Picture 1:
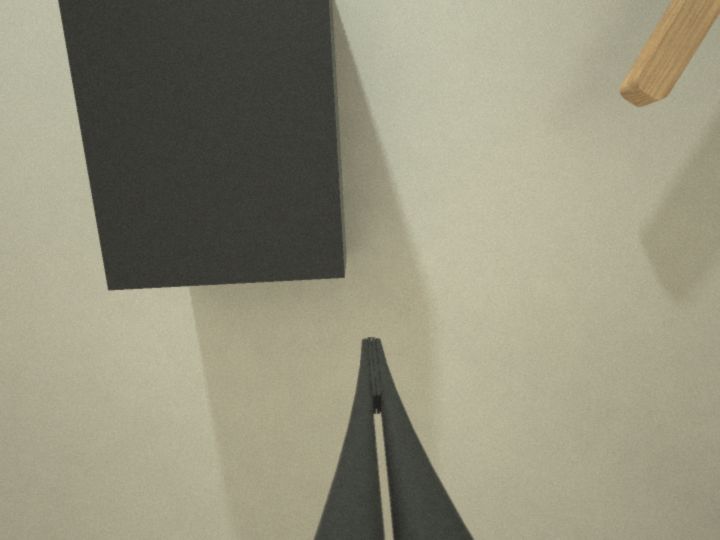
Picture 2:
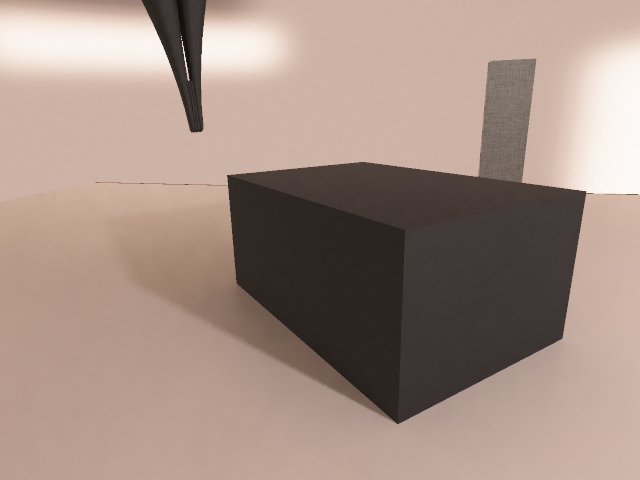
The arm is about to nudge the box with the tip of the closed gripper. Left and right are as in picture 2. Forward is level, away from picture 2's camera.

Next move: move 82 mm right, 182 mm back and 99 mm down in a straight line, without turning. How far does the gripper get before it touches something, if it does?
All the way
